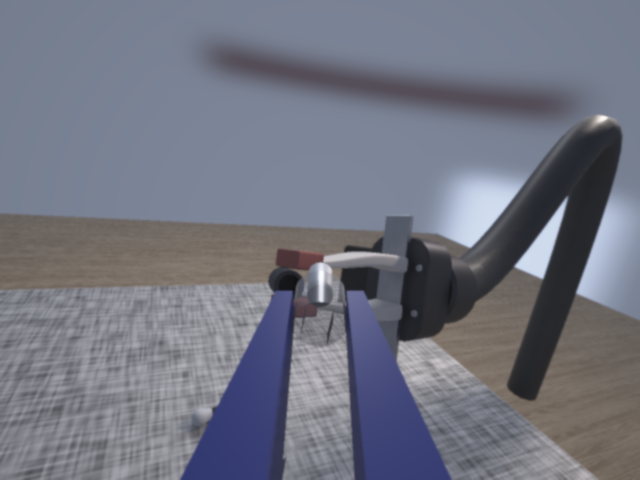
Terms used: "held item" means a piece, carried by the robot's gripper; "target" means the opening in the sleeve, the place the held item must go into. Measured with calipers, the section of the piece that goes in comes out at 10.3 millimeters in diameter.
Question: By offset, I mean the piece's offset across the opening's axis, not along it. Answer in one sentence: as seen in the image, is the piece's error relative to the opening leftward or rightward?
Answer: Its error is rightward.

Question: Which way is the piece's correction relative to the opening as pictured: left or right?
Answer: Left

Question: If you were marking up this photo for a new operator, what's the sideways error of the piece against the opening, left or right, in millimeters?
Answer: Right, 8.1 mm

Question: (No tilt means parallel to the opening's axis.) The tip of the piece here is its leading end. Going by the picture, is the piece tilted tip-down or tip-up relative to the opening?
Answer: tip-up

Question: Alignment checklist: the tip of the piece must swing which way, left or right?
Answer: left

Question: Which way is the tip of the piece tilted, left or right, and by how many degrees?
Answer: Right, 15 degrees

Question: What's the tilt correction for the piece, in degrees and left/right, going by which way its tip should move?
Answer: 15° left

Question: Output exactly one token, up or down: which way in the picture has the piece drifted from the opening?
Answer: up
